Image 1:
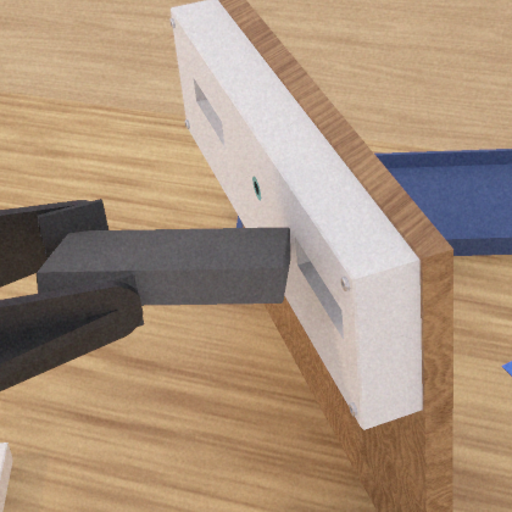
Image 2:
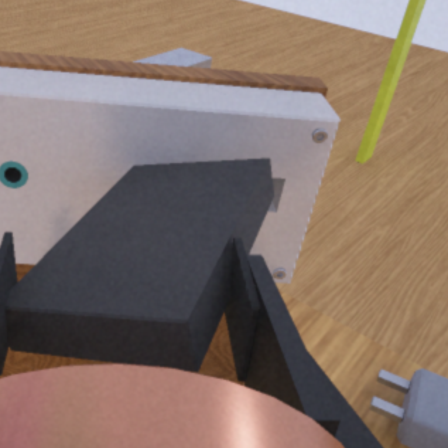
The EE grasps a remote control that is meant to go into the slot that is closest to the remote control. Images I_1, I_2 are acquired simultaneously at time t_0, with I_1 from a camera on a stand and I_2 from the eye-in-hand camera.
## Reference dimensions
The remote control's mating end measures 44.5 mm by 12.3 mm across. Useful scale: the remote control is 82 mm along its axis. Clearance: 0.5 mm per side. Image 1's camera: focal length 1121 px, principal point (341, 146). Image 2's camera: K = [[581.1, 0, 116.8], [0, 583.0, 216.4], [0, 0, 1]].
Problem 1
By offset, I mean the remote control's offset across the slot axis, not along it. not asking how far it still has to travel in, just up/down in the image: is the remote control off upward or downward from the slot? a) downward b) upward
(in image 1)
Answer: b

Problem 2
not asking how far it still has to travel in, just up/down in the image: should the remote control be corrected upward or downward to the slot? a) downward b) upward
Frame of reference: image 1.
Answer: a

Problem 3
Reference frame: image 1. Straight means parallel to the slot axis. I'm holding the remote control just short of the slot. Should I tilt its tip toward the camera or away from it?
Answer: Away from the camera.

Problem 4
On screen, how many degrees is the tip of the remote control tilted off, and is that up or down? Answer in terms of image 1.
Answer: 15°, down
